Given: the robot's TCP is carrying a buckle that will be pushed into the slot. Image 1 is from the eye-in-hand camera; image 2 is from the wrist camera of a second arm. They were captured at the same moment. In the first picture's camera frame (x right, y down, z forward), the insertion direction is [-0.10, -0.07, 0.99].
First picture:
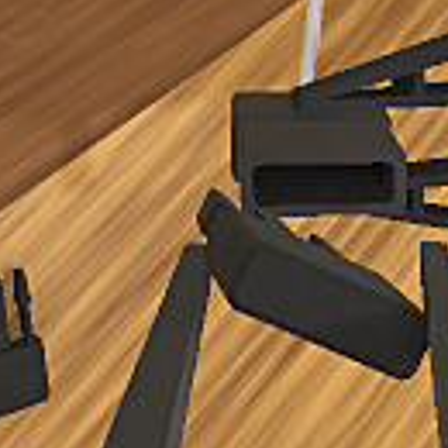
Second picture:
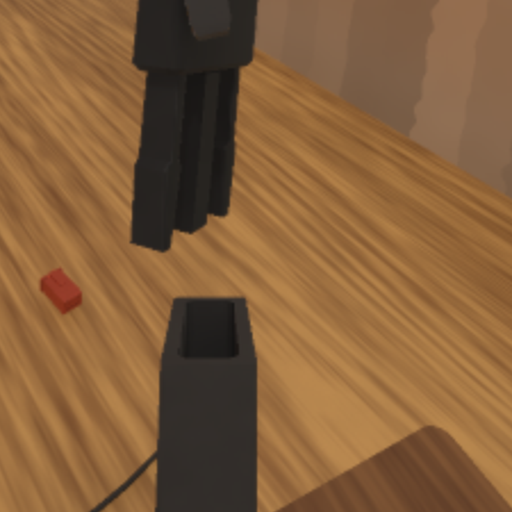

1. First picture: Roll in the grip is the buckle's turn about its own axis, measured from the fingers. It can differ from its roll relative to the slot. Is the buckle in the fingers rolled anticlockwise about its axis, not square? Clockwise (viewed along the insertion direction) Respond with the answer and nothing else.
No
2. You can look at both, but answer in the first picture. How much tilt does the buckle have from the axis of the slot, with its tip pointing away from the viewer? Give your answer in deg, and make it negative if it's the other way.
2
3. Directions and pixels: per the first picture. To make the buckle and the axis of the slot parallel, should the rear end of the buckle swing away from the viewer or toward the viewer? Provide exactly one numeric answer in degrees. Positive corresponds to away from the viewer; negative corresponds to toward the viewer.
2
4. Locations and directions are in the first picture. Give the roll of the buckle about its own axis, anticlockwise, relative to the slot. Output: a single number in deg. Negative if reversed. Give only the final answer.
-27
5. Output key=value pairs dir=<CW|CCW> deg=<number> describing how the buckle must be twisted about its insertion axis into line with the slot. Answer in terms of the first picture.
dir=CCW deg=27
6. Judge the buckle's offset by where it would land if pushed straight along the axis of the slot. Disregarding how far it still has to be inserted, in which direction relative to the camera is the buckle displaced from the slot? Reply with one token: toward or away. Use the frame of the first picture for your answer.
away
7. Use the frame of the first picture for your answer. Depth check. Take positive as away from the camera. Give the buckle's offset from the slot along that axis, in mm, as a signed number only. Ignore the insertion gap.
+2.0
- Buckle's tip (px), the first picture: (259, 229)
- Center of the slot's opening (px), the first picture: (324, 184)
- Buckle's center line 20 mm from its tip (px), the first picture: (286, 259)
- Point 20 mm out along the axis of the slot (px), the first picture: (334, 217)
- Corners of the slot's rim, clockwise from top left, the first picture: (252, 164), (395, 162), (394, 203), (252, 206)
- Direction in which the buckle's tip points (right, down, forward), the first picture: [-0.27, 0.00, 0.96]
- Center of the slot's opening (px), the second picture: (209, 325)
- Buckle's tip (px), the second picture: (183, 227)
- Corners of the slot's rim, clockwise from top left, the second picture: (186, 300), (233, 300), (239, 358), (177, 358)
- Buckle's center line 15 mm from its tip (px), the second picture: (191, 132)
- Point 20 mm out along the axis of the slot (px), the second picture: (211, 174)
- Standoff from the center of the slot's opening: 10.9 mm
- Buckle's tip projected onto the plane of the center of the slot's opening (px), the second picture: (181, 302)
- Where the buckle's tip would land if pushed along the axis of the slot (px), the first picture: (258, 210)
